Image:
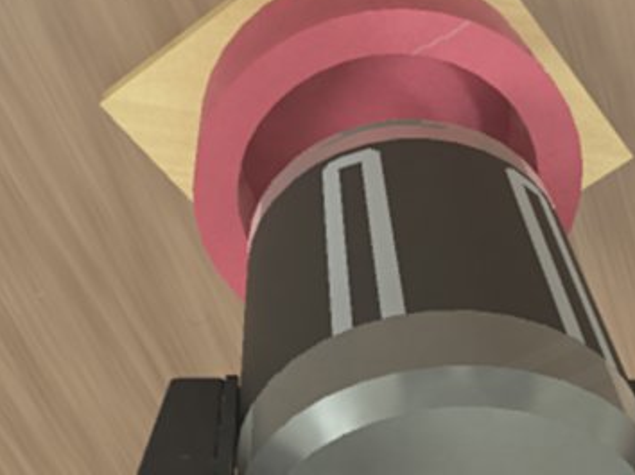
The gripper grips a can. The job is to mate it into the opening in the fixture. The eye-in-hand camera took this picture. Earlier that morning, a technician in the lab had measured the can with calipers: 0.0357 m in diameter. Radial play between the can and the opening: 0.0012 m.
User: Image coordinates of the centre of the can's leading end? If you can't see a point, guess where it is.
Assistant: (400, 239)
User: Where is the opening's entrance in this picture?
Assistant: (387, 192)
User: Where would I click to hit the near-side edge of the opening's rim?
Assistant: (352, 59)
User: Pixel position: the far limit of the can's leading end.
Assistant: (426, 336)
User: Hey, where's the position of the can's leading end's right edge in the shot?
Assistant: (533, 211)
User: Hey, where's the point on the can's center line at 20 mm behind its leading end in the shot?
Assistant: (422, 368)
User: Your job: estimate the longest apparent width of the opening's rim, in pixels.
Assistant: 302
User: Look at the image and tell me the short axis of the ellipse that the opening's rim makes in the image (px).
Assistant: 259
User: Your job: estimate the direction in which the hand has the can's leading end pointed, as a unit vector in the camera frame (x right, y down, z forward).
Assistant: [0.02, -0.45, 0.89]
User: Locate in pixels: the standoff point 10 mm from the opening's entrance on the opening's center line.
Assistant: (399, 237)
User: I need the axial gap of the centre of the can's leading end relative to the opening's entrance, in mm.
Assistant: 8
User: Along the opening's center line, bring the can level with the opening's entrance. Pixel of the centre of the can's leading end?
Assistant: (390, 201)
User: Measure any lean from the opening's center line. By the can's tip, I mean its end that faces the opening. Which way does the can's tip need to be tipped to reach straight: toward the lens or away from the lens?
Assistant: Away from the lens, by 4°.
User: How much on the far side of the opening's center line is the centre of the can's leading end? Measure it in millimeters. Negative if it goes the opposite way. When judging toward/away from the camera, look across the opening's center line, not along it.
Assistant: 1
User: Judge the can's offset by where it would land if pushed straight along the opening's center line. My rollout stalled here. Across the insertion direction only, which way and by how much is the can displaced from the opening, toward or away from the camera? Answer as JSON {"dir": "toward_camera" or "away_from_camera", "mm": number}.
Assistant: {"dir": "away_from_camera", "mm": 1}
